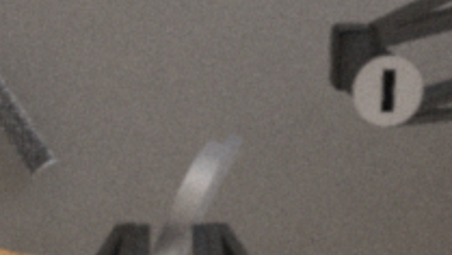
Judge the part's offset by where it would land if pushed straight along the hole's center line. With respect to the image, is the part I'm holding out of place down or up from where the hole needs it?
down

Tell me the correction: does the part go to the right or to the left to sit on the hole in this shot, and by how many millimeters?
To the right, 32.7 millimeters

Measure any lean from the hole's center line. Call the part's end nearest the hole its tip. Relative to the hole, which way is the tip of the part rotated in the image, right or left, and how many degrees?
Right, 16 degrees

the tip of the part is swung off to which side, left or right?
right

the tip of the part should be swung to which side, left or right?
left

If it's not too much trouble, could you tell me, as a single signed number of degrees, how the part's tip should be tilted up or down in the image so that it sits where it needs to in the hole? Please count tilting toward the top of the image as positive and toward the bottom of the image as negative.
+2°

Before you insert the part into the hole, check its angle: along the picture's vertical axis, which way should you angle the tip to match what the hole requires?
Up

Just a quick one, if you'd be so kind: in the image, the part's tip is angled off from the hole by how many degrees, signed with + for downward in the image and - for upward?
+2°

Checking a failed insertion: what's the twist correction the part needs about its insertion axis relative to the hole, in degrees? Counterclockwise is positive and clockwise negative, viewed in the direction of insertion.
22°
